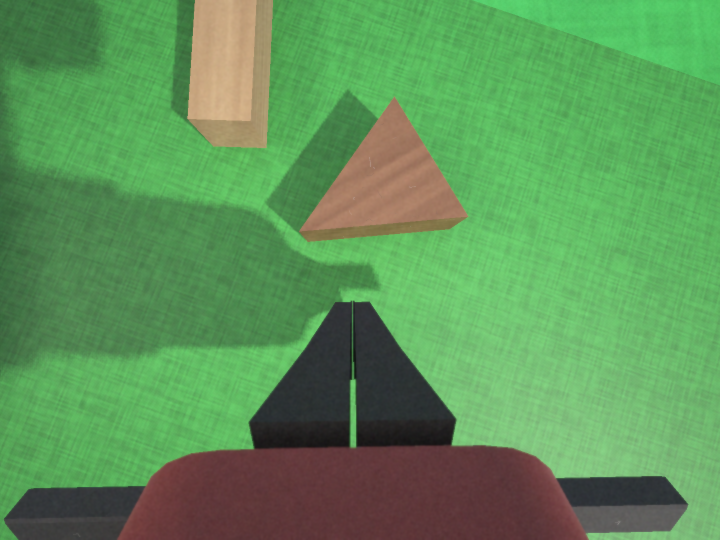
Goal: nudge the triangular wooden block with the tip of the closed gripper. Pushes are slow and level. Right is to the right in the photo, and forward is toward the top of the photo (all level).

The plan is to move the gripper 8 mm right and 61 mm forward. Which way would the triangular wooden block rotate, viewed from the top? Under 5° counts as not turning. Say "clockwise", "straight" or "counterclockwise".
clockwise

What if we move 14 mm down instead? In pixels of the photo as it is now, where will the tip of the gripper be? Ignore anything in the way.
(352, 312)
